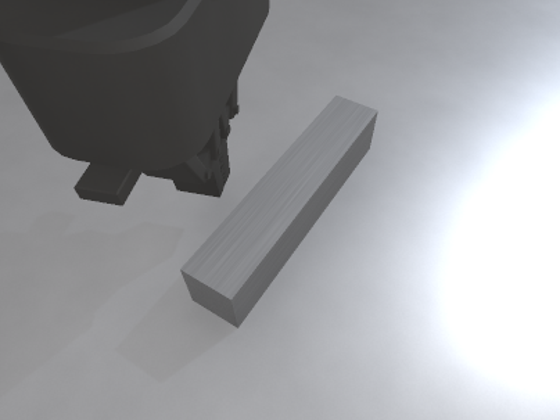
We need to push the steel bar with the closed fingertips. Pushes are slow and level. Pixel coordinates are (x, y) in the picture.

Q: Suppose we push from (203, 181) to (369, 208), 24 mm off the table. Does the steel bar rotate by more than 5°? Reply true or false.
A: true
